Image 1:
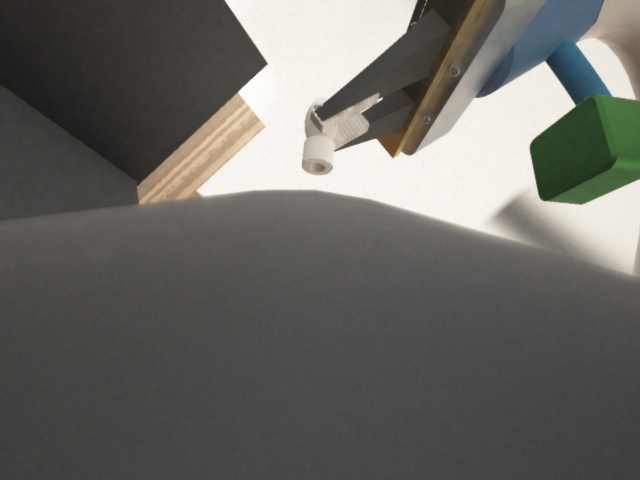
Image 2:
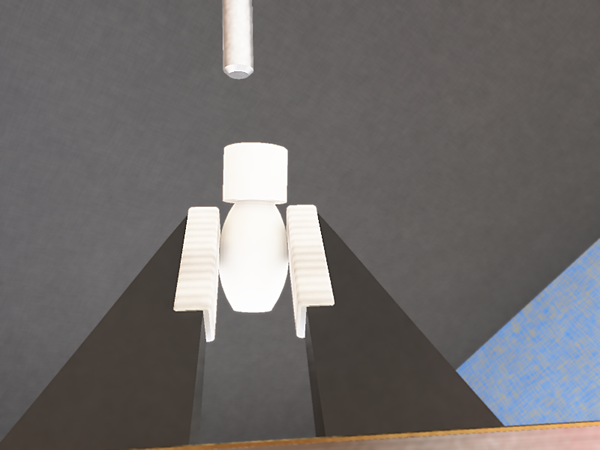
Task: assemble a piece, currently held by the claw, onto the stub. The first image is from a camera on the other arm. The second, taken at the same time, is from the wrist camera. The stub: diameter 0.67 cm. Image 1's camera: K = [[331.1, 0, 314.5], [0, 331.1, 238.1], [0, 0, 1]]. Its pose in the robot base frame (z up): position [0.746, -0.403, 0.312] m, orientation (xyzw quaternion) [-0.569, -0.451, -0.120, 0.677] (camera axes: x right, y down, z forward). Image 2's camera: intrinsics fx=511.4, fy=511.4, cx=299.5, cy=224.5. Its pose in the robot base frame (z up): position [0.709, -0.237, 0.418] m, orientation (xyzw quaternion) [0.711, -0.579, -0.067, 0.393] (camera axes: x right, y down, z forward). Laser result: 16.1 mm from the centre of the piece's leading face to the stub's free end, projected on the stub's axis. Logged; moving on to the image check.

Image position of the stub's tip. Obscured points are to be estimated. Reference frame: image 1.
(317, 204)
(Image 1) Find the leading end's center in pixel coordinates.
(317, 167)
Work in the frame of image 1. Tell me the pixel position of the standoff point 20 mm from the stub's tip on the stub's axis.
(322, 164)
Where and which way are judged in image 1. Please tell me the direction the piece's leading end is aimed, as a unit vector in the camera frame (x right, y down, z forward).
[-0.08, 0.94, -0.34]
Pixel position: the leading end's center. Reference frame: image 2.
(255, 149)
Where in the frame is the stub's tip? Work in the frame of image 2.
(238, 75)
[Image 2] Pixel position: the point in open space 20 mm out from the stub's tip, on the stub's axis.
(240, 164)
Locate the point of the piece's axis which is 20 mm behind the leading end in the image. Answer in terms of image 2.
(253, 238)
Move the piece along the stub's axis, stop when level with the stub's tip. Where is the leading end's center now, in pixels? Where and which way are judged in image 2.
(254, 79)
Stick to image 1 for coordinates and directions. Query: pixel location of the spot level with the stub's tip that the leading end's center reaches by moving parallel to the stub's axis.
(312, 200)
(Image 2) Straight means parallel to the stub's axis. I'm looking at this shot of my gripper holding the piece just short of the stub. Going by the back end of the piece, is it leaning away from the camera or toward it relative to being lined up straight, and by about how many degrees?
Away from the camera, 3°
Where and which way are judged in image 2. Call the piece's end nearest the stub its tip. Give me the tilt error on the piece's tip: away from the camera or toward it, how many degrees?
Toward the camera, 3°
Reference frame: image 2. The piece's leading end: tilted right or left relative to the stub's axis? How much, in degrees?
2 degrees right
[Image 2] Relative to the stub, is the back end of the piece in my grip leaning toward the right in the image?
No
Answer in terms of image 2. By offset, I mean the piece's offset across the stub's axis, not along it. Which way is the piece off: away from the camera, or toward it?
away
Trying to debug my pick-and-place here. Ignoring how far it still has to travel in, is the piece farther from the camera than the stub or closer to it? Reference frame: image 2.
Farther
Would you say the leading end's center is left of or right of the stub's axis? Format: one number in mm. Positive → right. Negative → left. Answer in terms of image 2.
3
